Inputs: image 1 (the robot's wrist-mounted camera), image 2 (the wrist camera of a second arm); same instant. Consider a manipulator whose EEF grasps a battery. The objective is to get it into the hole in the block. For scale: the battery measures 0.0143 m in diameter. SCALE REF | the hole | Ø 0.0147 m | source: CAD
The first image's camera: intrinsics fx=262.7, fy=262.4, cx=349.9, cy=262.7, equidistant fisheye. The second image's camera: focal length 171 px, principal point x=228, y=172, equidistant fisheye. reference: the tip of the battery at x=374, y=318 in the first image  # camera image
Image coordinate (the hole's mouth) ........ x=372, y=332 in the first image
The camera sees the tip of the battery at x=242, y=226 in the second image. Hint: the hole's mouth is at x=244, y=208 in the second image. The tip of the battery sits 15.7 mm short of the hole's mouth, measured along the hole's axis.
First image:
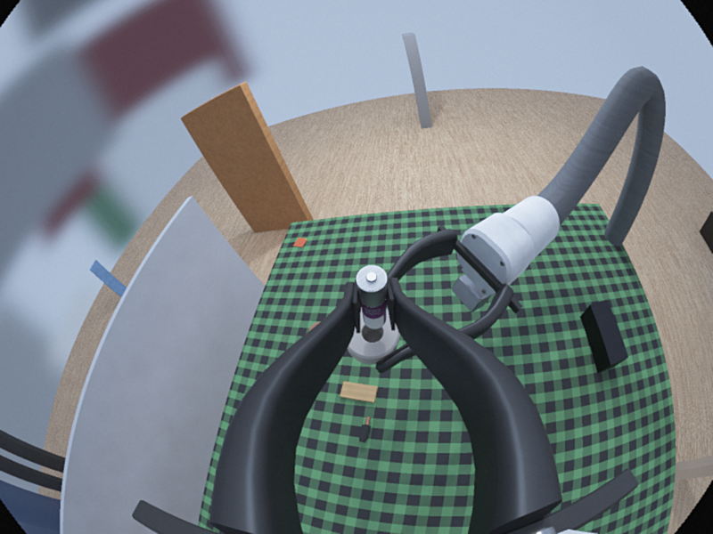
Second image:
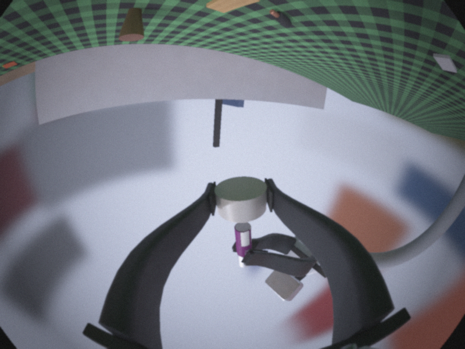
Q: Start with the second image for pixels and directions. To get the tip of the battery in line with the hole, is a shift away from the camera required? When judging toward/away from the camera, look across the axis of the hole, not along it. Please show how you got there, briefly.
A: The second image: tip at x=242, y=226, hole at x=244, y=208
The first image: tip at x=374, y=318, hole at x=372, y=332
Let g be the gap along the axis, d the offset away from the second image's camera, and s the offset to the right in the second image
s ≈ -2.1 mm
In the second image it looks 15.1 mm out along the axis: 0.82 g - 0.57 d - 0.01 s = 15.1
In the first image it looks 2.5 mm across the axis (right is positive): -0.89 d + 0.45 s = 2.5
Solving: g = 15.7 mm, d = -3.9 mm
Answer: Yes

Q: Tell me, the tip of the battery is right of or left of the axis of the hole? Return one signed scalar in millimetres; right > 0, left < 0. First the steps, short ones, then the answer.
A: Tip at x=242, y=226, hole at x=244, y=208
Gap along the axis ≈ 15.7 mm
Pushed straight in, it lands at x=241, y=211
Its miss has a component of 2.6 px left
Scale that way ≈ 1.26 px/mm
Offset = 2.6 / 1.26 = 2.1 mm
Answer: -2.1

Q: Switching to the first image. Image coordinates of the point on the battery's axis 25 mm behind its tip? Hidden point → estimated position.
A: x=373, y=301

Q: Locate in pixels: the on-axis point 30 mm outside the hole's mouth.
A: x=370, y=315

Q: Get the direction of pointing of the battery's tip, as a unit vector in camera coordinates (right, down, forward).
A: [0.11, 0.55, 0.83]

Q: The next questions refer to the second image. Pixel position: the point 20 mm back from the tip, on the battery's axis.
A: x=243, y=242

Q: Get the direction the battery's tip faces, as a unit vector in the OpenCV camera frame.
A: [-0.10, -0.92, -0.38]

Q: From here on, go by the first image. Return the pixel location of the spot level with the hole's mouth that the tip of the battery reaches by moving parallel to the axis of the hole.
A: x=375, y=326

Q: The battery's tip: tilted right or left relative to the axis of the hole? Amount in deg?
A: 0°
